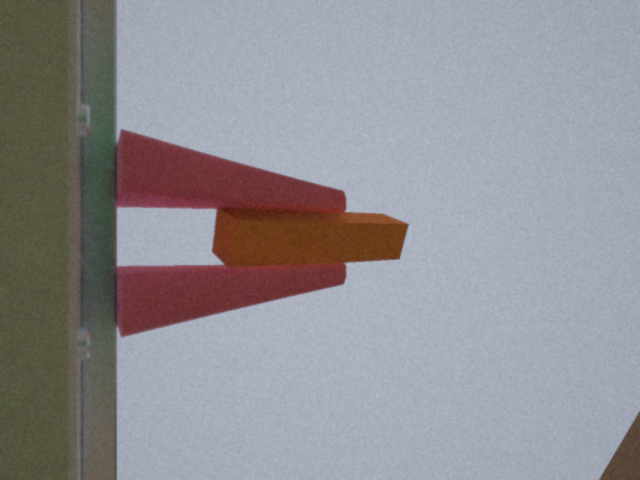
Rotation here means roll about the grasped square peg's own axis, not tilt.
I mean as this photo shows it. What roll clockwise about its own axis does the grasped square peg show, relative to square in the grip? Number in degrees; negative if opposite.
20
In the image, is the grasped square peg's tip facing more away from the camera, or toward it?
Away
